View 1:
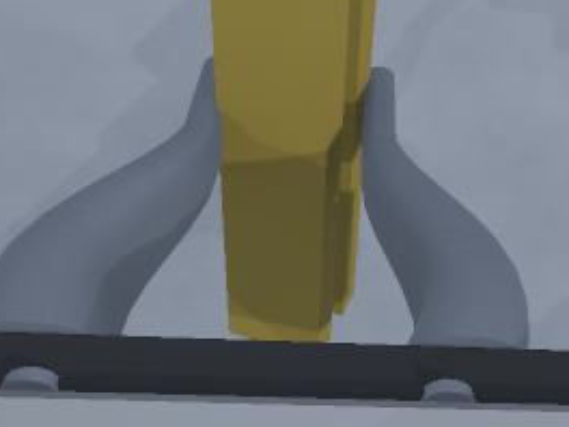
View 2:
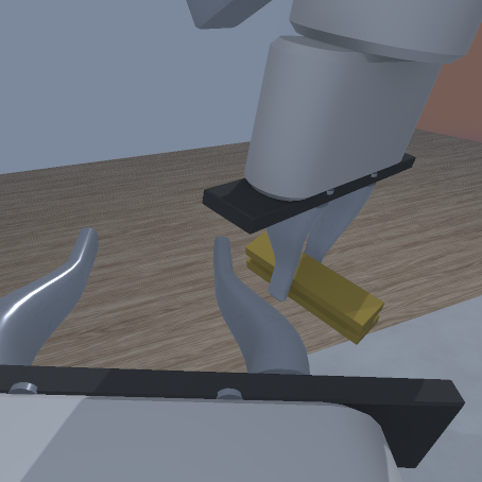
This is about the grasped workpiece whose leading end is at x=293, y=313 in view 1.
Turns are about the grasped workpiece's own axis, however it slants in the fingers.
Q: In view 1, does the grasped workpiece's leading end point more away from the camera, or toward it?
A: away
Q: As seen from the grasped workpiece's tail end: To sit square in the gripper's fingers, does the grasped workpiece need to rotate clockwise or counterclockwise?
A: counterclockwise
